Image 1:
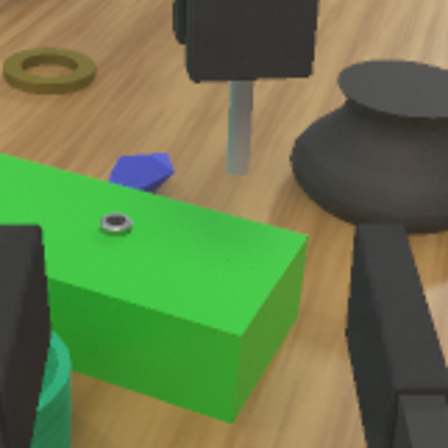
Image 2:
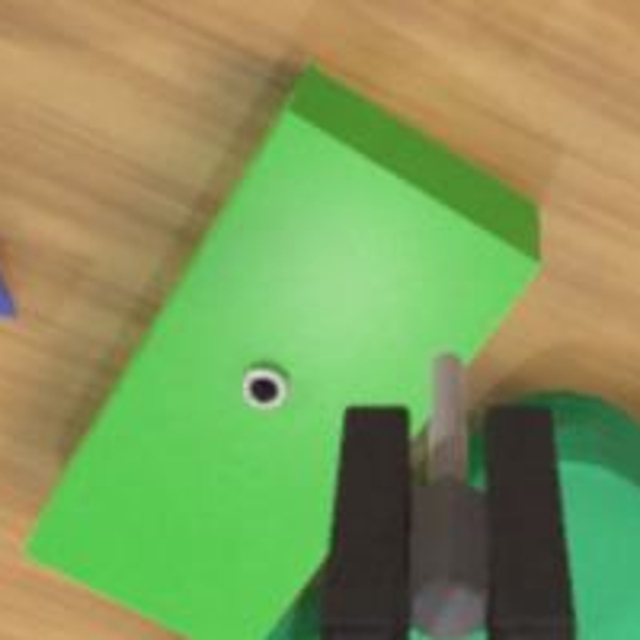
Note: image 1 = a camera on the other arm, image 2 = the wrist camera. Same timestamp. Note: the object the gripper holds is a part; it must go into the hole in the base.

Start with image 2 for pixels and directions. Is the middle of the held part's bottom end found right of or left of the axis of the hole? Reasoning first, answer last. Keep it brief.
Tip at (448, 366), hole at (263, 390)
Gap along the axis ≈ 30.4 mm
Pushed straight in, it lands at (456, 274)
Its miss has a component of 163.8 px right
Scale that way ≈ 6.26 px/mm
Offset = 163.8 / 6.26 = 26.2 mm
Answer: Right
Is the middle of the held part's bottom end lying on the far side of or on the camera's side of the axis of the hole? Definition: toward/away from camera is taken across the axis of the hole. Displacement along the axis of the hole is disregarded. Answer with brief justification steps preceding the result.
Image 2: tip at (448, 366), hole at (263, 390)
Image 1: tip at (237, 170), hole at (116, 220)
Let g be the gap along the axis, d the offset away from image 2's camera, and s the offset to the right in image 2
s ≈ 26.1 mm
In image 2 it looks -10.6 mm out along the axis: 0.51 g + 0.85 d - 0.09 s = -10.6
In image 1 it looks 11.0 mm out along the axis: 0.86 g + 0.06 d - 0.51 s = 11.0
Solving: g = 30.2 mm, d = -27.8 mm
Answer: Camera's side
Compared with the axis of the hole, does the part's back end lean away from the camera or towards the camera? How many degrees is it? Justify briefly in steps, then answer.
Tip at (448, 366)
50 mm back along its center line: (448, 604)
If it were straight, that would be at (428, 588)
The difference has a component of 11.6 px away from the camera
At about 7.51 px/mm, that's 11.6 / 7.51 = 1.5 mm
Its back end leans asin(1.5 / 50) = 2° that way, so its tip points towards the camera
Answer: Away, 2°
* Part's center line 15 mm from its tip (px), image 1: (240, 105)
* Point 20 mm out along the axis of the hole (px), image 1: (117, 146)
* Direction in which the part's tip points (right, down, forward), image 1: [-0.02, 0.84, 0.55]
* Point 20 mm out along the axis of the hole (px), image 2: (243, 454)
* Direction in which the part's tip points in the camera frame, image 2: [0.00, -0.52, 0.85]
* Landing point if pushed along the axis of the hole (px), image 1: (226, 291)
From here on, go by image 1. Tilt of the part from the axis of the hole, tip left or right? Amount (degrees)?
Right, 2°
